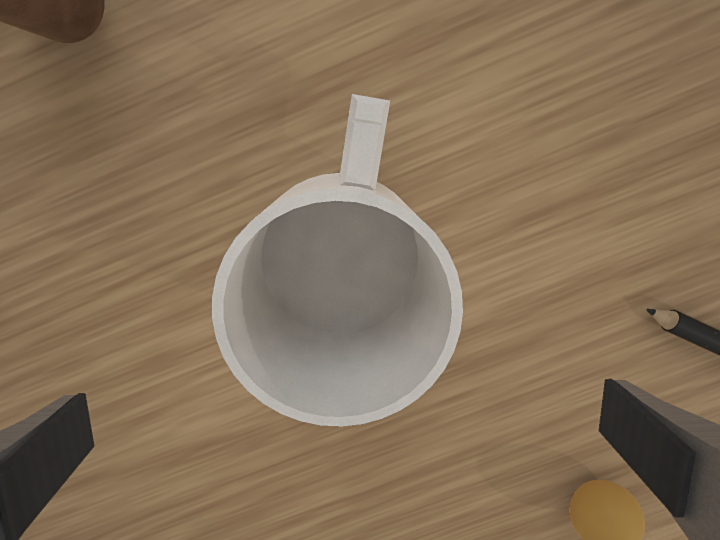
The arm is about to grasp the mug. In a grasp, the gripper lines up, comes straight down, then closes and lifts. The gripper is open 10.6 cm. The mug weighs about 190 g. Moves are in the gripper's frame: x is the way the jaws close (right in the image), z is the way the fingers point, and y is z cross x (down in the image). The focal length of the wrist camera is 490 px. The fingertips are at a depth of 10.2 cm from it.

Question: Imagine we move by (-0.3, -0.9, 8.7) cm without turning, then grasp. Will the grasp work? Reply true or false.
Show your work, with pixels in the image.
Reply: Open fingertips: (197, 271) and (479, 265)
Their height above the table: 4.5 cm
Way in: clear.
The fingers overlap it by 3.3 cm from their tips.
Width at the pads: 7.8 cm
Once gripped, the pads press on it about 10° from head-on.
Weight: about 190 g
Center of mass: (341, 263), 0.2 cm horizontally from the middle of where it's gripped
The pads can hold that.
Answer: true
